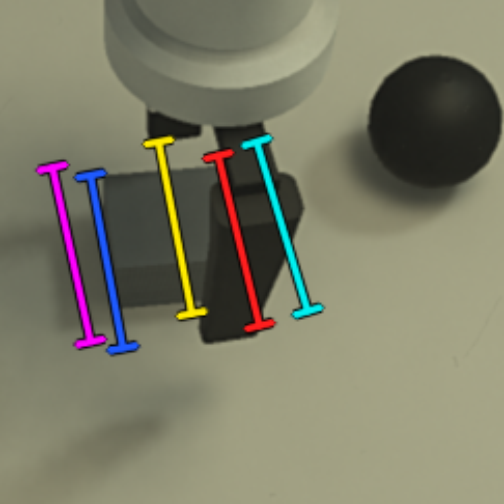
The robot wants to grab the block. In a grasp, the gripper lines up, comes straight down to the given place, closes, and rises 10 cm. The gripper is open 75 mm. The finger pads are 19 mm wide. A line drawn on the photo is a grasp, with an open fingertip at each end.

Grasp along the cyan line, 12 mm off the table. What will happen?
The fingers miss it, and close on air.
